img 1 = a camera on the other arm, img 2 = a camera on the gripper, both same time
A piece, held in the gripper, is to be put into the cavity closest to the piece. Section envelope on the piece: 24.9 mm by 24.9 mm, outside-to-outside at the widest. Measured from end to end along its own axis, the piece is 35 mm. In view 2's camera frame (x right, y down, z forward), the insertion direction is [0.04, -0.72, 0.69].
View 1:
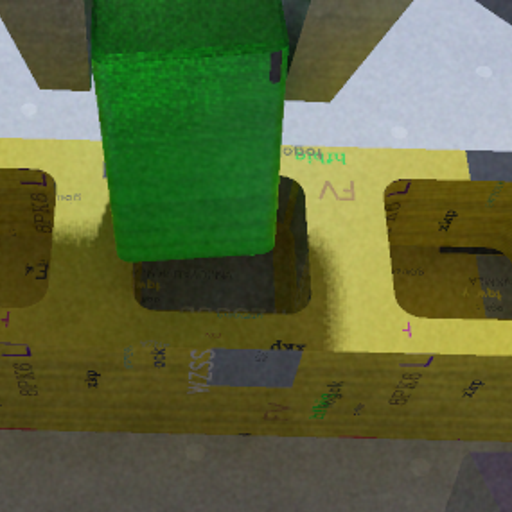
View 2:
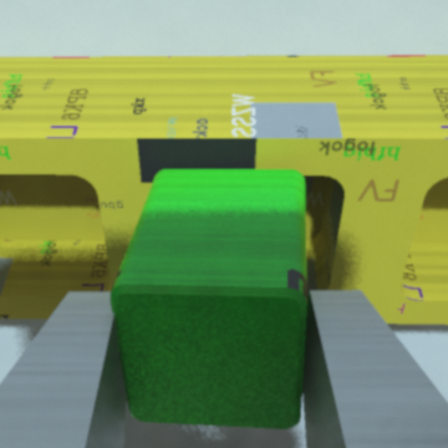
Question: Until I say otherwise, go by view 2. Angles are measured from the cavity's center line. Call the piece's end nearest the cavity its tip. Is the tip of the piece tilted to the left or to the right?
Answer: The tip is tilted to the right.
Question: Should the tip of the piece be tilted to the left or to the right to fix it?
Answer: The tip should be tilted to the left.
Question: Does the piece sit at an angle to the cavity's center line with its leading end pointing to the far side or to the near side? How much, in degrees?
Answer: Far side, 8 deg
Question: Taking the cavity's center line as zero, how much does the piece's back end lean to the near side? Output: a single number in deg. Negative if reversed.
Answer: +8
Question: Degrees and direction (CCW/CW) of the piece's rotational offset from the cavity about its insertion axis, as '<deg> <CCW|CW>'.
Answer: 3 CCW
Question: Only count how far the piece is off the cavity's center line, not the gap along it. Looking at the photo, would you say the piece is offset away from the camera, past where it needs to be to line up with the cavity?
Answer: No
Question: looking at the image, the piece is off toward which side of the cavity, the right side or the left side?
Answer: the left side
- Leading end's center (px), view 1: [192, 208]
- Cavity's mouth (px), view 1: [220, 240]
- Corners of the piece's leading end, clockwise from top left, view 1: [121, 167], [257, 158], [270, 253], [122, 263]
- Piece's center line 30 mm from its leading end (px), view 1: [186, 31]
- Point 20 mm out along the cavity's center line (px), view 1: [232, 148]
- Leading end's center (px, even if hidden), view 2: [230, 232]
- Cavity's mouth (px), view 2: [256, 242]
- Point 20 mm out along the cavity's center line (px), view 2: [260, 322]
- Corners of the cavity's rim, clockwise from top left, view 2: [174, 174], [348, 175], [327, 299], [180, 298]
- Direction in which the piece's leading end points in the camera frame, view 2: [0.12, -0.61, 0.78]
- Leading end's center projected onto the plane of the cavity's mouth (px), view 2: [230, 223]
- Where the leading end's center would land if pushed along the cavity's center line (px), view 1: [191, 219]
